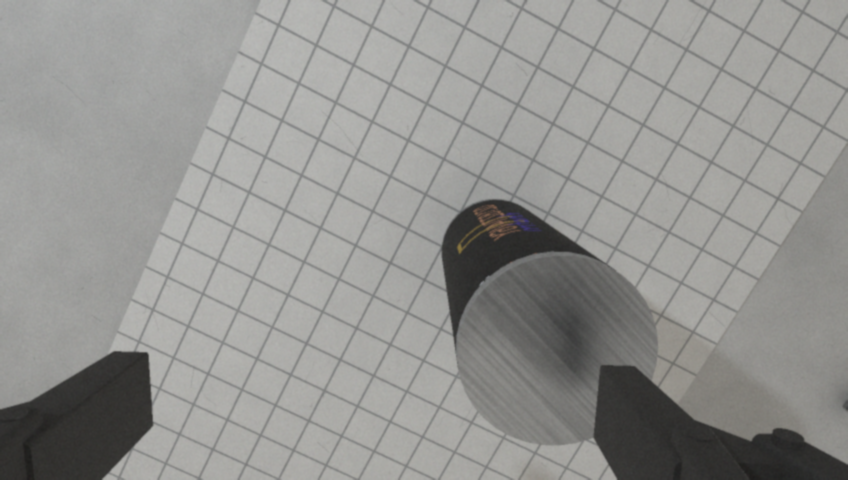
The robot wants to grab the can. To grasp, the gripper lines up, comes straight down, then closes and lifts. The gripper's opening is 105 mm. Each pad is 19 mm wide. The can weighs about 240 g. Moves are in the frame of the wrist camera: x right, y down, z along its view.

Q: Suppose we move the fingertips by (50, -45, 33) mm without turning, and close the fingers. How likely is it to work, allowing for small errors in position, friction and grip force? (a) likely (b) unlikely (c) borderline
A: b
